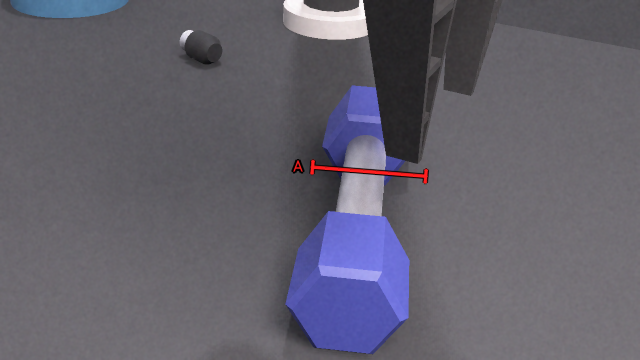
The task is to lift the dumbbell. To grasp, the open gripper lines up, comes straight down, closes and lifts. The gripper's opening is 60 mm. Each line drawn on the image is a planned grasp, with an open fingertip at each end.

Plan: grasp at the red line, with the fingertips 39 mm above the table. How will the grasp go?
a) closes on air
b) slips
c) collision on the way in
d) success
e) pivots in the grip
a
